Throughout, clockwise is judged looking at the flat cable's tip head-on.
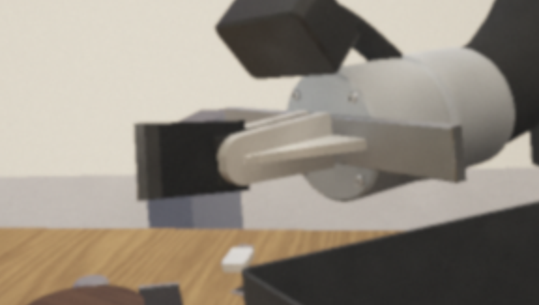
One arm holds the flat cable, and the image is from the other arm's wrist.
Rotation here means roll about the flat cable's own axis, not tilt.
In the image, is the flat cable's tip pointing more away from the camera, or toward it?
Toward

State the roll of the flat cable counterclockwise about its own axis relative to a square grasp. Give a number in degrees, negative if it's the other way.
8.0

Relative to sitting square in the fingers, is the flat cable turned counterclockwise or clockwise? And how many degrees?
Counterclockwise, 8.0°
